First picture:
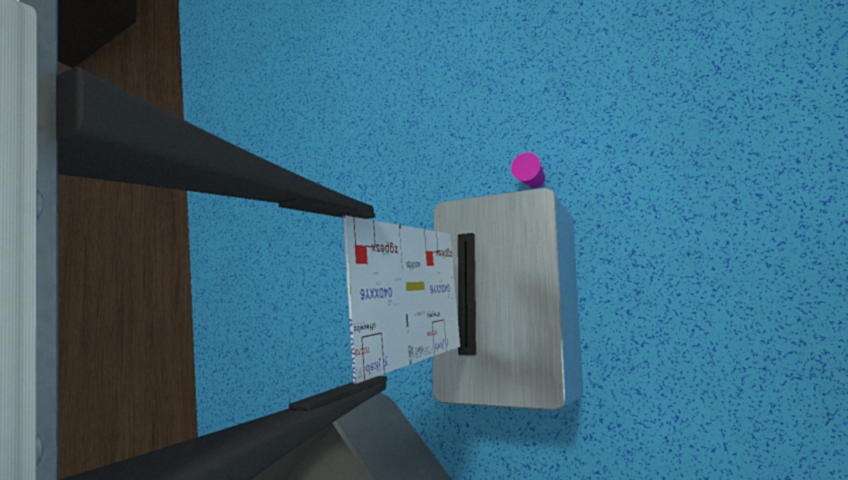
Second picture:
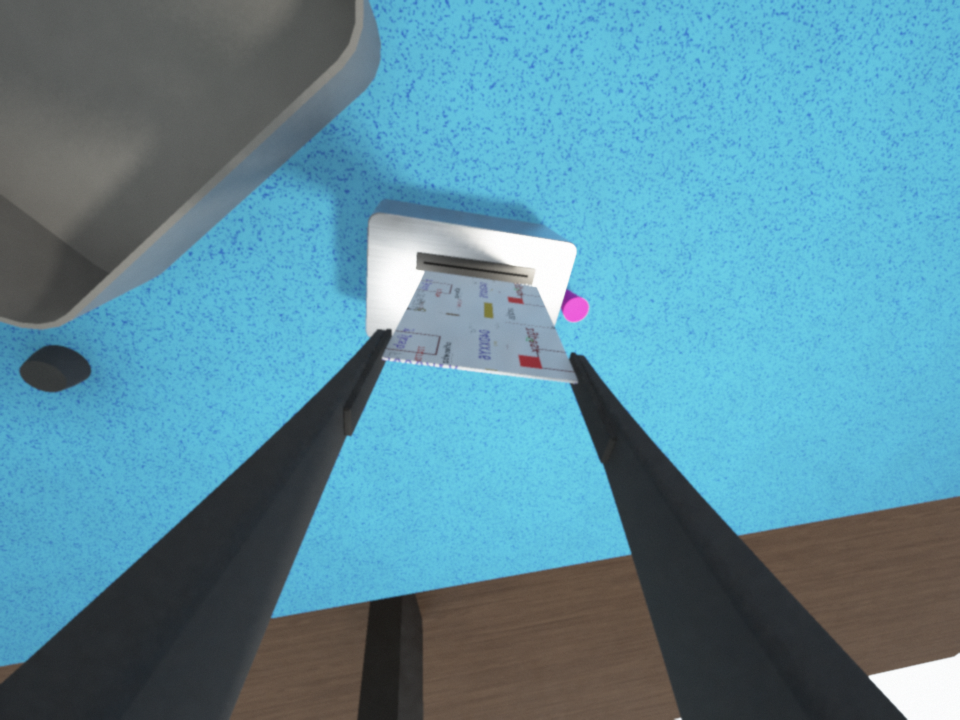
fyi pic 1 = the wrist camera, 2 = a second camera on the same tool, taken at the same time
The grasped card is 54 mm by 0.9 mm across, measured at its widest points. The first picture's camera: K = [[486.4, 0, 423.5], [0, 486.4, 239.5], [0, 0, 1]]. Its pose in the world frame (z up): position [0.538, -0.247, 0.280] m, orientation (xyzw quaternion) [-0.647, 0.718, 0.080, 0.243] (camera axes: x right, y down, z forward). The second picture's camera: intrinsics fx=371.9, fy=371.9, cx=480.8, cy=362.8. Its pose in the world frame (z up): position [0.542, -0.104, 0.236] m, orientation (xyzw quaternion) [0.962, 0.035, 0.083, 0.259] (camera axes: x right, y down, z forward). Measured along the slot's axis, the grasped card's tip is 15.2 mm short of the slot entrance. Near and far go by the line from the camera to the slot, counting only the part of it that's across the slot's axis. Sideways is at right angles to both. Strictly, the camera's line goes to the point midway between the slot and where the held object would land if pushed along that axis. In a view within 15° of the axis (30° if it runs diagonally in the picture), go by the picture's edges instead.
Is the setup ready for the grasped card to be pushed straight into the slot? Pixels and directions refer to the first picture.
Not yet. Tilt the grasped card's back end 8° toward the top of the picture and 2° away from the viewer, pivoting on its tip. Then slide it straight in.
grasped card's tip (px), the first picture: (454, 289)
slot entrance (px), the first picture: (465, 292)
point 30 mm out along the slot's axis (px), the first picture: (440, 285)
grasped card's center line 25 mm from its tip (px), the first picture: (431, 291)
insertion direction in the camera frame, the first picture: [0.45, 0.20, 0.87]
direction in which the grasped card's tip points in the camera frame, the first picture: [0.45, 0.06, 0.89]
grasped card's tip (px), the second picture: (481, 279)
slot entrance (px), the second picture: (477, 269)
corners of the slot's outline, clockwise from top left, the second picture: (425, 261), (526, 275), (525, 277), (425, 264)
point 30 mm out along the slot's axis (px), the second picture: (486, 289)
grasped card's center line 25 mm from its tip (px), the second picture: (481, 296)
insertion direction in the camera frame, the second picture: [-0.14, -0.50, 0.85]
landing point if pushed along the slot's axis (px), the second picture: (477, 270)
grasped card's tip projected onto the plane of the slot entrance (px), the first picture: (466, 292)
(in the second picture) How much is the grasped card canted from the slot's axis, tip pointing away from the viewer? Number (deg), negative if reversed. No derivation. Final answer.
5
